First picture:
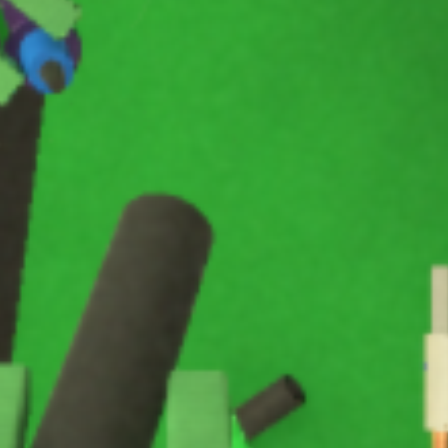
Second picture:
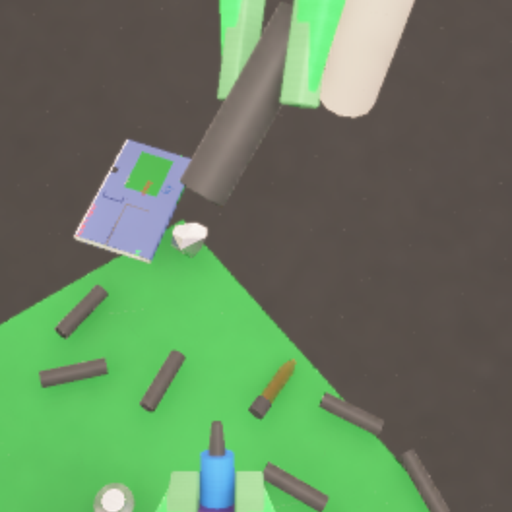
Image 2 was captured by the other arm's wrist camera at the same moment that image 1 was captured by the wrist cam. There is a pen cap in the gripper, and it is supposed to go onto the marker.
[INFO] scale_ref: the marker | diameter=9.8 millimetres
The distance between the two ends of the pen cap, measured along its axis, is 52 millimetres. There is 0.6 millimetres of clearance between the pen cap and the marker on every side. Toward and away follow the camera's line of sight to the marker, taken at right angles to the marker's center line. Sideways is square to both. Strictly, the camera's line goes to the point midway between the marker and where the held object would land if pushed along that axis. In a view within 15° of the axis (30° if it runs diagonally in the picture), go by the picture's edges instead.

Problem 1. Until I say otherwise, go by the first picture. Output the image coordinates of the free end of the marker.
[57, 86]

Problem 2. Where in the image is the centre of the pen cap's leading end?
[166, 228]

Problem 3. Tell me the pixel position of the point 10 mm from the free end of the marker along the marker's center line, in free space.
[65, 103]

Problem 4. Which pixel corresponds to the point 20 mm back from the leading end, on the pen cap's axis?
[131, 331]

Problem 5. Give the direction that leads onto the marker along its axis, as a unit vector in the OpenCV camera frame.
[-0.15, -0.23, 0.96]

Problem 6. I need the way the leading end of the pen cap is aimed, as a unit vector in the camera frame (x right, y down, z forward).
[0.28, -0.52, 0.81]

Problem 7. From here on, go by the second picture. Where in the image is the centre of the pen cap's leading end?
[201, 194]

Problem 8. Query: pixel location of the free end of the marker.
[216, 422]

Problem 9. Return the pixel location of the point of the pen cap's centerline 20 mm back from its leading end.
[238, 128]

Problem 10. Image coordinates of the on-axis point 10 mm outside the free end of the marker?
[216, 385]

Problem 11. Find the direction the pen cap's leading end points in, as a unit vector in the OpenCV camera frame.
[-0.51, 0.84, 0.17]

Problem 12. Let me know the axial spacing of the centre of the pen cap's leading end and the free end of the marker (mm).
61.2

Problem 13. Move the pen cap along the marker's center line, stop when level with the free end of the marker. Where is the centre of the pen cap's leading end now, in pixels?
[203, 415]

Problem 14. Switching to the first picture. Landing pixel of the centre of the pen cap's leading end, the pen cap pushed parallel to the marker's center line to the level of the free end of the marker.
[97, 91]

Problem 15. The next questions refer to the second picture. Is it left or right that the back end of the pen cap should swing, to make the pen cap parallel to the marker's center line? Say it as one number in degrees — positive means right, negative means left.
-31

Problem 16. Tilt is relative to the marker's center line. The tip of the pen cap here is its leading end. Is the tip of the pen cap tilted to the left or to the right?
The tip is tilted to the left.

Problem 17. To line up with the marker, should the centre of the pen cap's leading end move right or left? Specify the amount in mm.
3.6 mm right

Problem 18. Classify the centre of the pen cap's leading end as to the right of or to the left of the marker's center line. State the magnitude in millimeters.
3.6 mm left

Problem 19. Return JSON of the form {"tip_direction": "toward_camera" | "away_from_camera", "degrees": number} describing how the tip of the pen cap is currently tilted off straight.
{"tip_direction": "away_from_camera", "degrees": 8}

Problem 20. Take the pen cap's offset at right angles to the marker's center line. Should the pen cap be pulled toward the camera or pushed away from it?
pulled

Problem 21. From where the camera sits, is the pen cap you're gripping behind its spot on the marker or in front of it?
Behind
